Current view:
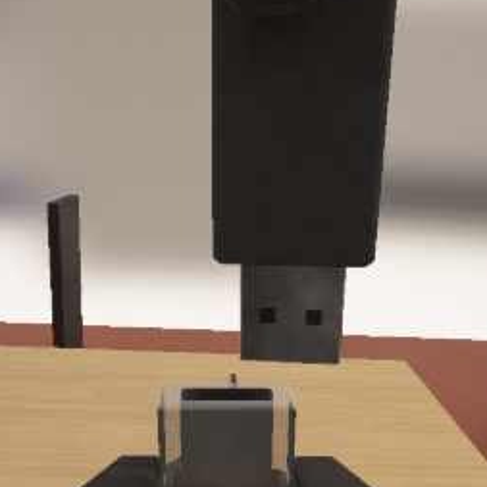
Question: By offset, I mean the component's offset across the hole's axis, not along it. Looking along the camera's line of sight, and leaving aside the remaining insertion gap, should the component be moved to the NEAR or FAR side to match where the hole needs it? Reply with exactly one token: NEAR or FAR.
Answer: FAR
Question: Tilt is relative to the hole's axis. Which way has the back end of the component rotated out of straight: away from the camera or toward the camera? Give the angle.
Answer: Toward the camera, 2°
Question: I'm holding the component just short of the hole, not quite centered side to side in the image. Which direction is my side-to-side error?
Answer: Rightward.
